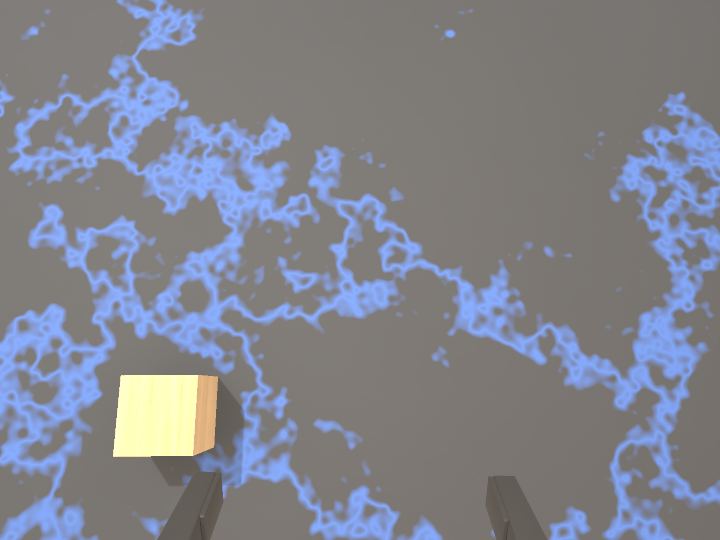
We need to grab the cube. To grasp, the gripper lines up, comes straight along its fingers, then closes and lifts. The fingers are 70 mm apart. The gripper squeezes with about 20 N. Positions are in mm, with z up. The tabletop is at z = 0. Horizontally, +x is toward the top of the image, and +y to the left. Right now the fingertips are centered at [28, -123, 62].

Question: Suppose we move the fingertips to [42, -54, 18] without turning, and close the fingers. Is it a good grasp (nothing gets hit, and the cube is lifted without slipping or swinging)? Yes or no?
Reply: Yes

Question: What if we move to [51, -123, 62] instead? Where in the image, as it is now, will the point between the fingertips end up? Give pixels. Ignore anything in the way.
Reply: [354, 401]

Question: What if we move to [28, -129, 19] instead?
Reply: [370, 465]

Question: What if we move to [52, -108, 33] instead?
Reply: [309, 395]
